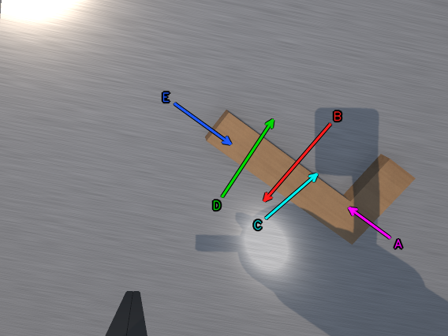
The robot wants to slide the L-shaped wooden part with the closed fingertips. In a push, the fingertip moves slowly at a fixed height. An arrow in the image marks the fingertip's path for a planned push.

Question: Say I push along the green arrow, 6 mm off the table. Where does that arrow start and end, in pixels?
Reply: From (222, 196) to (272, 120)

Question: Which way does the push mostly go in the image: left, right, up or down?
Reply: up

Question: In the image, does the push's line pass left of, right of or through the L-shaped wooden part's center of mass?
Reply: Left of it

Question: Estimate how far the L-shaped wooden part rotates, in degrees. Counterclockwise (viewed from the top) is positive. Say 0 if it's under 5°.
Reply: -26
